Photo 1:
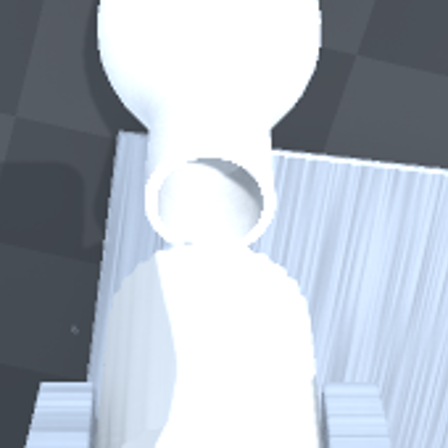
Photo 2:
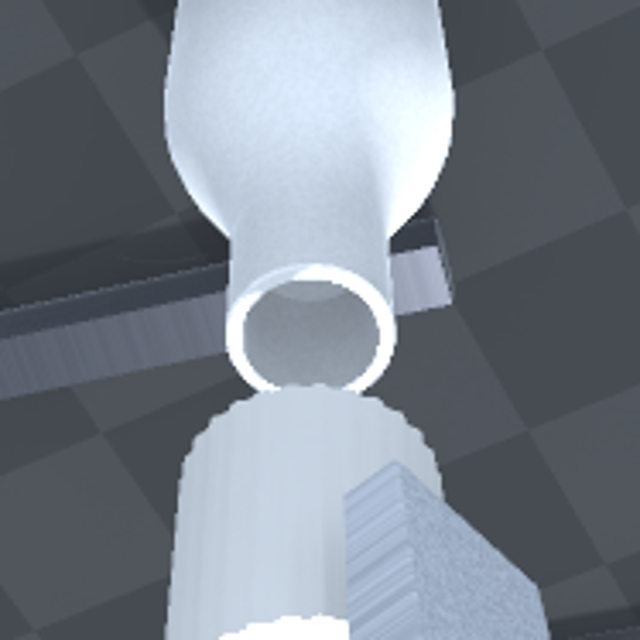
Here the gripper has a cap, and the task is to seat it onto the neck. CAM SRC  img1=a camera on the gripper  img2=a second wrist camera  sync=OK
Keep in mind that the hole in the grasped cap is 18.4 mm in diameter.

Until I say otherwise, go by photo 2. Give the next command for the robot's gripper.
It's lined up and straight, so push it straight on.
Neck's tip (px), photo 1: [209, 203]
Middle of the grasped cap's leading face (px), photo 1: [209, 324]
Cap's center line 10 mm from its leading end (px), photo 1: [209, 392]
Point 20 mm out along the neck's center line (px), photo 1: [210, 314]
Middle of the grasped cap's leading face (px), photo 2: [310, 491]
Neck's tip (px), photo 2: [310, 337]
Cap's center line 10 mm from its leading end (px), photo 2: [311, 580]
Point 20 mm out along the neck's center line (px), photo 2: [311, 483]
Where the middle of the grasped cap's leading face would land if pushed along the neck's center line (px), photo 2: [309, 334]
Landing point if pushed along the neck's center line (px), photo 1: [208, 205]
